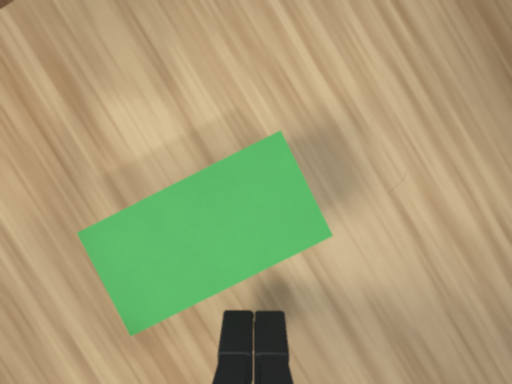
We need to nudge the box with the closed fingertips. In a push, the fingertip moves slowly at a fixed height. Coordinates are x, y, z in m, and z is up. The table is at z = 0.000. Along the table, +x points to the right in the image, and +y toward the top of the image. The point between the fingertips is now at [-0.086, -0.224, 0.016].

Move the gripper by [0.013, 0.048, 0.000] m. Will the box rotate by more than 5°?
Yes

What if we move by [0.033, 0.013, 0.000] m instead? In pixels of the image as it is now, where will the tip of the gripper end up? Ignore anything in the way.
[344, 292]
